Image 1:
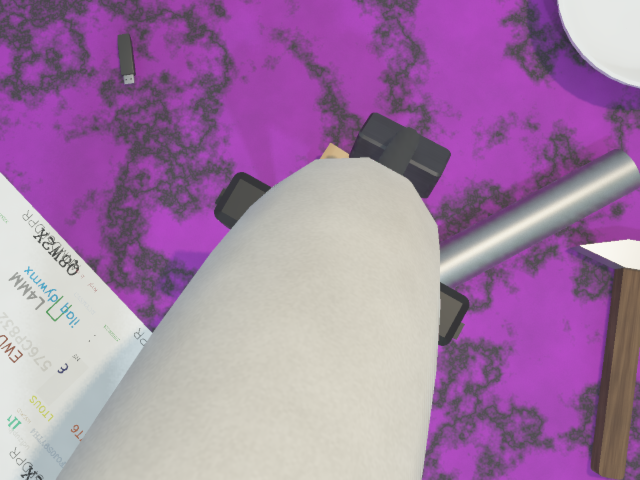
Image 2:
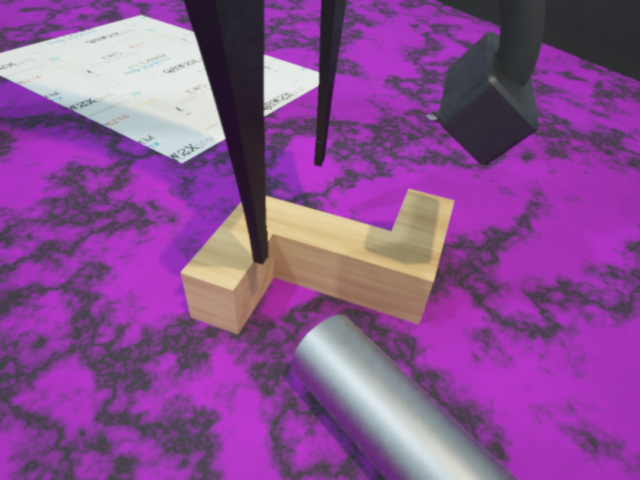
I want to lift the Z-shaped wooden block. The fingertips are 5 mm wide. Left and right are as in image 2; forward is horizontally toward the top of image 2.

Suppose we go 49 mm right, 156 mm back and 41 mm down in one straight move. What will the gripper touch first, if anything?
The Z-shaped wooden block
